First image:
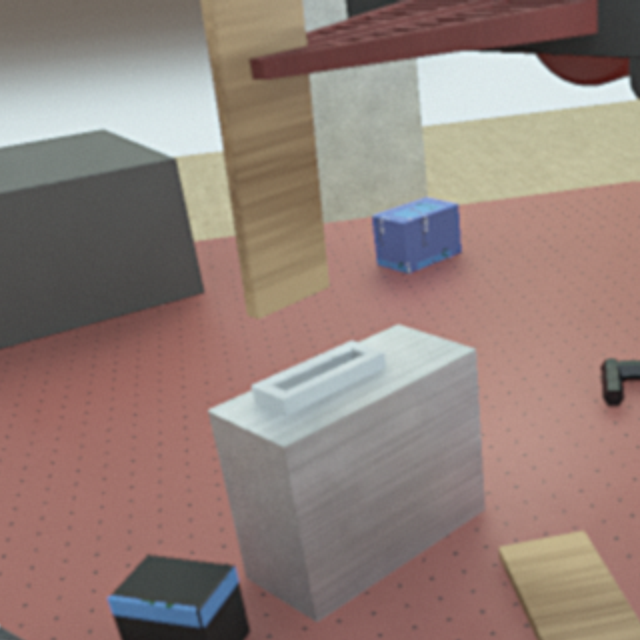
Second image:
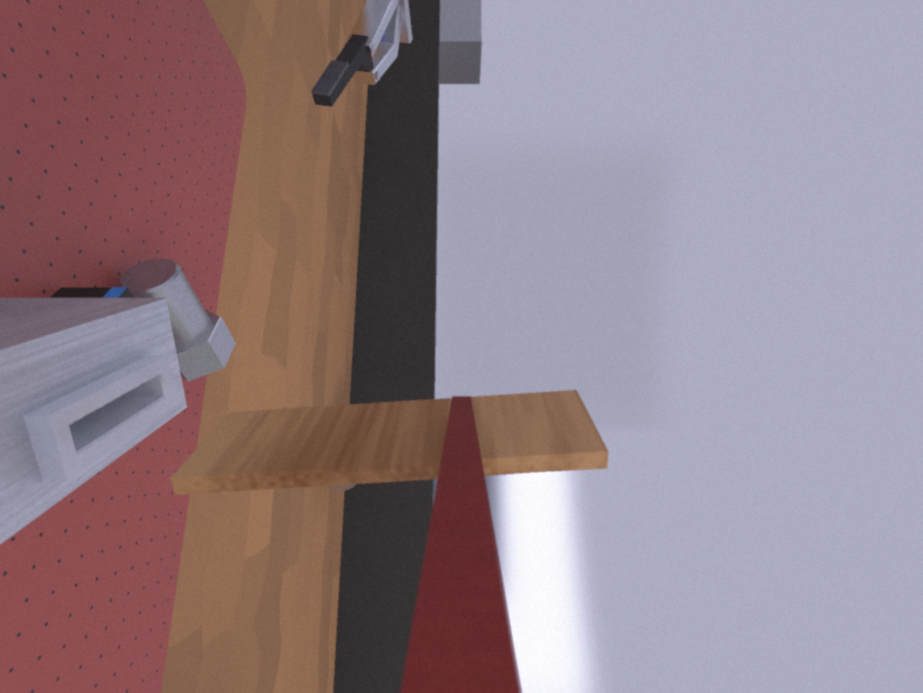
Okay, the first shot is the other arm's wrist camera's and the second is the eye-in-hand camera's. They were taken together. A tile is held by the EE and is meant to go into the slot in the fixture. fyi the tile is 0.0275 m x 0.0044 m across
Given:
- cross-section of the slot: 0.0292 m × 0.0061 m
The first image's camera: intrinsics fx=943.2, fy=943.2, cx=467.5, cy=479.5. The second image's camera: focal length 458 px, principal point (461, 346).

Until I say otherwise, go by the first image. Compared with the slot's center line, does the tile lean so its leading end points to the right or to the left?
left

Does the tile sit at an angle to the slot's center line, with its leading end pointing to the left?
yes

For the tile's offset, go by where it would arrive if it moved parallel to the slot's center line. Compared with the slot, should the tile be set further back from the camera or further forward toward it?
Further forward

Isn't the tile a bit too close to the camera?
No

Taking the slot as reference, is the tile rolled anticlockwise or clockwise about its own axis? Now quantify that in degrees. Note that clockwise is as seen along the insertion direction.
5° anticlockwise

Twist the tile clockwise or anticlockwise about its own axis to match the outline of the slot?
clockwise

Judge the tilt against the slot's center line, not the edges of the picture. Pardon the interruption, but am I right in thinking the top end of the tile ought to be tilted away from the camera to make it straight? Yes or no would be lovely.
Yes

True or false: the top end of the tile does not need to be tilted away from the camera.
False
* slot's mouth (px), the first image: (319, 368)
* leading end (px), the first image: (289, 301)
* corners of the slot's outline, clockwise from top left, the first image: (272, 384), (351, 348), (364, 353), (285, 390)
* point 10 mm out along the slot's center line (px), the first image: (314, 335)
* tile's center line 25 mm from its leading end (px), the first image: (279, 213)
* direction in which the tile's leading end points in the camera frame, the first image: [0.00, 0.82, 0.57]
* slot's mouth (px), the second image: (124, 408)
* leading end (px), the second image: (205, 449)
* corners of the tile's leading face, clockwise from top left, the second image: (229, 412), (233, 426), (174, 495), (168, 478)
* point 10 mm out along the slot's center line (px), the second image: (167, 408)
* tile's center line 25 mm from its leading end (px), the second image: (307, 442)
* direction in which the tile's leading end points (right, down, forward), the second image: [-1.00, 0.07, 0.02]
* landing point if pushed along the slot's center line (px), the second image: (131, 449)
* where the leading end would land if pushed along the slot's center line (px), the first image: (299, 358)

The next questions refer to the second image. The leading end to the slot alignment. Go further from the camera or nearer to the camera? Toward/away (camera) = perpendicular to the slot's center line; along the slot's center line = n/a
nearer

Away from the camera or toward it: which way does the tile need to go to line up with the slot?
toward
